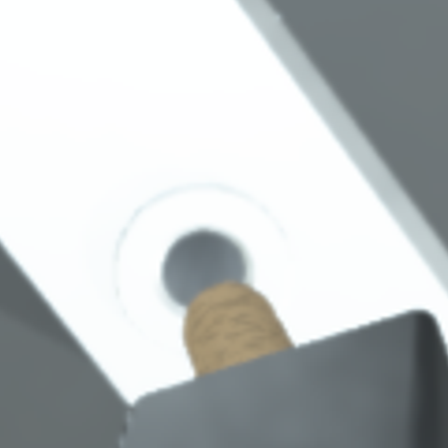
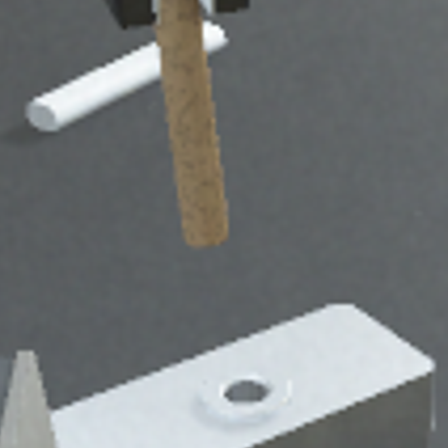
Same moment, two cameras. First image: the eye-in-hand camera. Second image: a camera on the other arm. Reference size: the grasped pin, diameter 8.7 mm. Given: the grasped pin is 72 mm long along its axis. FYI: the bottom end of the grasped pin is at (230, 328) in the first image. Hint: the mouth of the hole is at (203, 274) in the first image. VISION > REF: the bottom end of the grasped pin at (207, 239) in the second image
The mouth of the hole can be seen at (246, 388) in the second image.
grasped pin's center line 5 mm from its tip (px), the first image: (237, 344)
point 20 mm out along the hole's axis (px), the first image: (210, 340)
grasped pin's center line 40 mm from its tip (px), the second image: (180, 40)
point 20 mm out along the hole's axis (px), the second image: (241, 303)
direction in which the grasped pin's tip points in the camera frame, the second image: [0.12, 0.88, 0.46]
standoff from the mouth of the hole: 33.7 mm
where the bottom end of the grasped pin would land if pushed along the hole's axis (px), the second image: (216, 385)
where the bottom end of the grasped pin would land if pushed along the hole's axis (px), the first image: (215, 217)

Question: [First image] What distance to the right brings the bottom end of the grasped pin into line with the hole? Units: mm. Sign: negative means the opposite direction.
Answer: -1.9

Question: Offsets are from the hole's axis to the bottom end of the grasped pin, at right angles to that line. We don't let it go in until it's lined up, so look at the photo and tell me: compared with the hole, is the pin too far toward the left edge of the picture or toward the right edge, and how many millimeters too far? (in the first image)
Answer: Toward the right edge, 1.9 mm

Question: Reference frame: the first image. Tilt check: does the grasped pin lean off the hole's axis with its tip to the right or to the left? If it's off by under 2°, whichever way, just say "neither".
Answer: left

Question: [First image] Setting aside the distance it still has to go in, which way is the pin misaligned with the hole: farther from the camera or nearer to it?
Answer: Nearer
